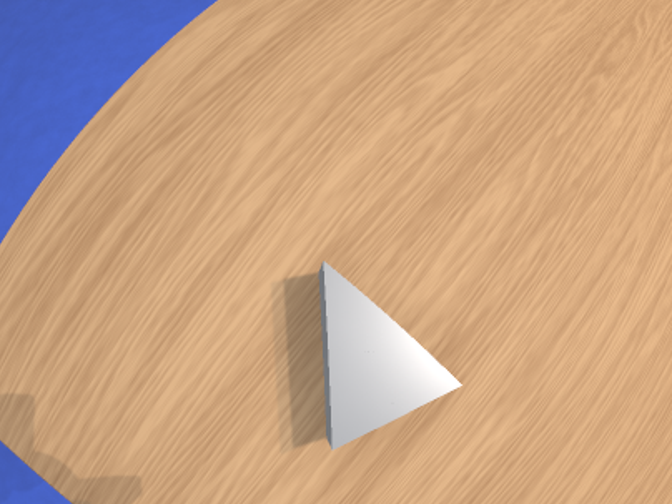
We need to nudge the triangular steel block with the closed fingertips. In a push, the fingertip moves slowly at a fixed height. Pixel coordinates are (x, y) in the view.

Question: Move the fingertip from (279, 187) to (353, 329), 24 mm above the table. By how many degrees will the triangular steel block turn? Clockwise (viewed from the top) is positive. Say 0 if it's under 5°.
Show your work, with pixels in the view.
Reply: In the view, it goes mostly down.
The center of mass is at (369, 364).
The push's line passes through the center of mass.
Pushing down, through the center of mass, slides it with almost no turn.
Answer: 0
